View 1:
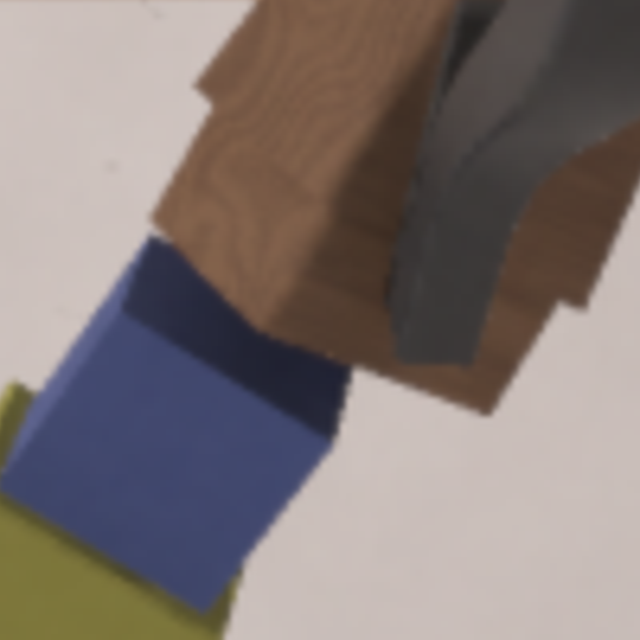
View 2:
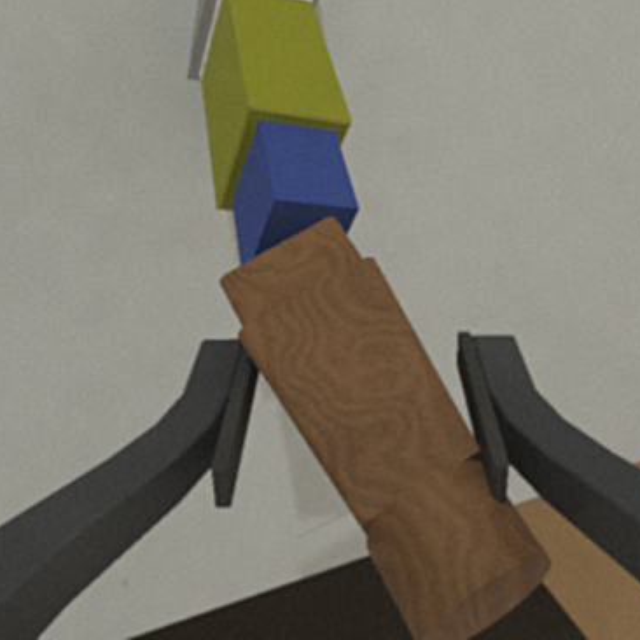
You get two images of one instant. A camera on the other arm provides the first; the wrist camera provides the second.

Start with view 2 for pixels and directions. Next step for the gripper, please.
Swing the gripped part's back end 16° left and 4° to the near side, pivoting on its leading end. Twist it 32° clockwise, as seen from its back end. Shift the gripped part 2.2 mm right and 4.4 mm to the near side. Then push it straight on.

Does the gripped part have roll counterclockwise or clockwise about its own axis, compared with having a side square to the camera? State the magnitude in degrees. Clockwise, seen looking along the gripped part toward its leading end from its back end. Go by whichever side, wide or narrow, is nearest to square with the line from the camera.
3° clockwise

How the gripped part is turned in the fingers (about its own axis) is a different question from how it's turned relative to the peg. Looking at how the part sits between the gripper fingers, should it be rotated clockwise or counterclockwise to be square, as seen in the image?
Clockwise
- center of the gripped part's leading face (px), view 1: x=320, y=319
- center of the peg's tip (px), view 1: x=241, y=336
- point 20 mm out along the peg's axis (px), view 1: x=357, y=177
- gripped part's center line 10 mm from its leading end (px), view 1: x=374, y=226
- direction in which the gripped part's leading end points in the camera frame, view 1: [-0.50, 0.83, 0.24]
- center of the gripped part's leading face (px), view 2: x=296, y=288
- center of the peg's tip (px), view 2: x=299, y=247
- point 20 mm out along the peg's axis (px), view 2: x=318, y=332
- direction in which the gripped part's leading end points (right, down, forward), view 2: [-0.47, -0.66, 0.58]
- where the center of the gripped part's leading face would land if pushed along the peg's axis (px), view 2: x=291, y=264
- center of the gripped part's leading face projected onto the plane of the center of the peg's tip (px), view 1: x=285, y=365
